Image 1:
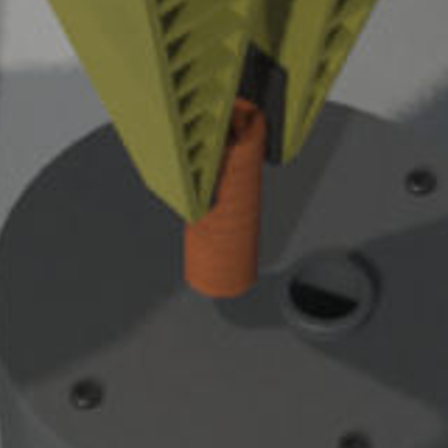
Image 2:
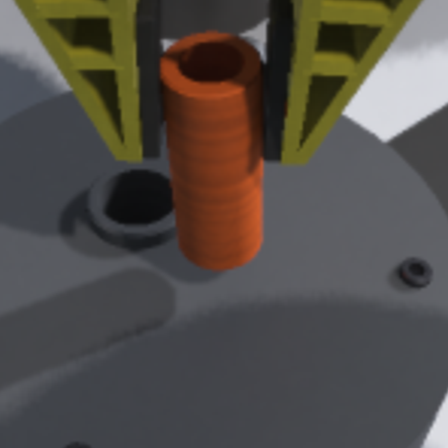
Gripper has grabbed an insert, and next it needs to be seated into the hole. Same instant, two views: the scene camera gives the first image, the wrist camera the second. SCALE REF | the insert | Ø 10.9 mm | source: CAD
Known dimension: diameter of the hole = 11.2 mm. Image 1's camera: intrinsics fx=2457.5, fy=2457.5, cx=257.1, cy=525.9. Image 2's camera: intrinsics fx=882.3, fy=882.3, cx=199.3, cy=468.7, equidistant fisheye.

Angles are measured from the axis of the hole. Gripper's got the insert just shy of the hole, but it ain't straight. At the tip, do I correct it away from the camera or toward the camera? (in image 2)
Toward
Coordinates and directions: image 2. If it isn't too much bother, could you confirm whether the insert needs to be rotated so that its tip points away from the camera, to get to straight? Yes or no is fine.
No
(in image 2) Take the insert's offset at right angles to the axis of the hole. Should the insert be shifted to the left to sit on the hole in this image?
Yes
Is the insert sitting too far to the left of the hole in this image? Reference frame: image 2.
No
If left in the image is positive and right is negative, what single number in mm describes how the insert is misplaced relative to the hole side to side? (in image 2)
-11 mm
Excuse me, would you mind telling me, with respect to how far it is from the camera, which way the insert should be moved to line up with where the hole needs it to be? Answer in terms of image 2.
Farther from the camera
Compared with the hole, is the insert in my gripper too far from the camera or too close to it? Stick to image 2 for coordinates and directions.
It's too close to the camera.
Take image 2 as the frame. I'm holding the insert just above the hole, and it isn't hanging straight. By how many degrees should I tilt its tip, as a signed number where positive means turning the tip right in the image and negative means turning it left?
-3°
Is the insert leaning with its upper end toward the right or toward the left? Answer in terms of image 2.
Its upper end is leaning toward the left.
